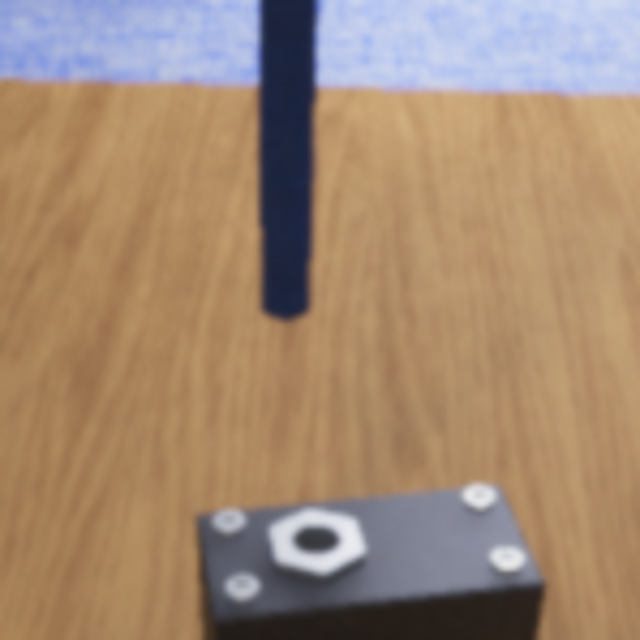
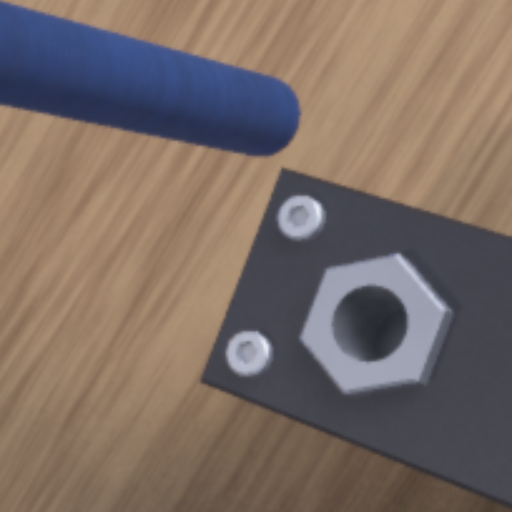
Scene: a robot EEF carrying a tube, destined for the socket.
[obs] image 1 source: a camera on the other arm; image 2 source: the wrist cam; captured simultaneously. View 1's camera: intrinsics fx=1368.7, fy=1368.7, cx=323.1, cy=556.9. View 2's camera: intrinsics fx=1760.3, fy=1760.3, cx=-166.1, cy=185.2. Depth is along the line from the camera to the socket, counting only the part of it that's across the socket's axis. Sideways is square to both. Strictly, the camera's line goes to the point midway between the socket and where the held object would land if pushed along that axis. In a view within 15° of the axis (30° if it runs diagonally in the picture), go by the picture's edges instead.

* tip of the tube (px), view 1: [285, 304]
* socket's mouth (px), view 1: [316, 539]
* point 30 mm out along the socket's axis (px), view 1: [318, 388]
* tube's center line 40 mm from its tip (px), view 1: [287, 72]
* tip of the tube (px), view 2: [262, 116]
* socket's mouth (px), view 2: [369, 323]
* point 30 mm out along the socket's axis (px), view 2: [263, 273]
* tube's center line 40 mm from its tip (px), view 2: [38, 62]
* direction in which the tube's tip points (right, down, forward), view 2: [0.66, 0.08, 0.75]
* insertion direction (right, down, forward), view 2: [0.60, 0.23, 0.77]
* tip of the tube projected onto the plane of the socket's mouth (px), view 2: [391, 198]
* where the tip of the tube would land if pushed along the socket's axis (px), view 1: [286, 490]
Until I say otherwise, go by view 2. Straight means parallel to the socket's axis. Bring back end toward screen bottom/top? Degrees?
Toward screen top, 9.0°
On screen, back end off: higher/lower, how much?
Lower, 9.0°
